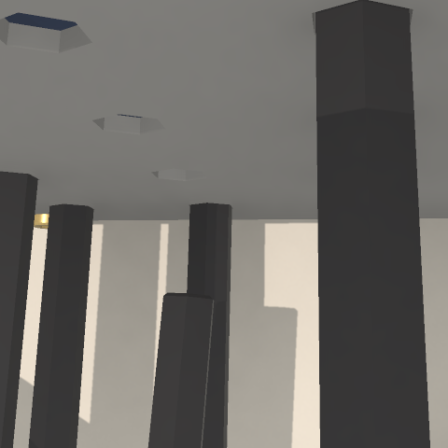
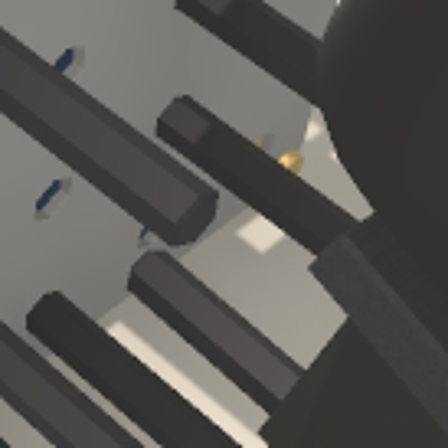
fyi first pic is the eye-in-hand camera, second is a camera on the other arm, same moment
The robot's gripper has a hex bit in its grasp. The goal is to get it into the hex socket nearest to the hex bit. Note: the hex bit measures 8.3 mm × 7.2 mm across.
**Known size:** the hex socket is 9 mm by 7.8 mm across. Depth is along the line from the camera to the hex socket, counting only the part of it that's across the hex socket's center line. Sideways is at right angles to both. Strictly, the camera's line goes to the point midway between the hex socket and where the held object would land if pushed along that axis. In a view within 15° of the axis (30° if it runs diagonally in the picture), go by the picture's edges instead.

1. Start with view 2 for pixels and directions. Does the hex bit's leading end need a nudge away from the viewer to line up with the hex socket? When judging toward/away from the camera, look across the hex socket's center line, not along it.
no
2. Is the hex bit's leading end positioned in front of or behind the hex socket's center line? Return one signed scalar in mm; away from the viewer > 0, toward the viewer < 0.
2.5
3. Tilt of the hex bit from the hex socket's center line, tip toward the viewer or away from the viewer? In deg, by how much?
away, 3°
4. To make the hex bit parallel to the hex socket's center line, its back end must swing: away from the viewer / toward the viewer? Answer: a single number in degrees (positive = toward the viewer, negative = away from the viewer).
-3
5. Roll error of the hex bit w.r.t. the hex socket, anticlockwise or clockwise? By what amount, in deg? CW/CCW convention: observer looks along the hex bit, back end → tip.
clockwise, 7°
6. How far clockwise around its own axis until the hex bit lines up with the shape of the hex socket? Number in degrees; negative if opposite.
-7
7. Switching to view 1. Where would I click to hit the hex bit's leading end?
x=189, y=295
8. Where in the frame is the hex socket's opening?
x=179, y=175
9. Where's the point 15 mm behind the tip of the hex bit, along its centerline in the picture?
x=179, y=403
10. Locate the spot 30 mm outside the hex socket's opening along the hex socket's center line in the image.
x=171, y=383
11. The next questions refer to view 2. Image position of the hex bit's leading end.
x=143, y=267
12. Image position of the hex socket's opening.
x=53, y=199
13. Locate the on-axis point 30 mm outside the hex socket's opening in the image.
x=197, y=315
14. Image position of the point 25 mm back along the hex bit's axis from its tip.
x=264, y=372
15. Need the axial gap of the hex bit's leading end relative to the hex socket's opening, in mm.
17.7 mm
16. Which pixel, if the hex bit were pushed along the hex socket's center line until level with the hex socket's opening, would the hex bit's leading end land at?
x=60, y=200
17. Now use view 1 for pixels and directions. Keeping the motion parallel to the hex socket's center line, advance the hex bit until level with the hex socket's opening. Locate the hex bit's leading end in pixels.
x=193, y=177
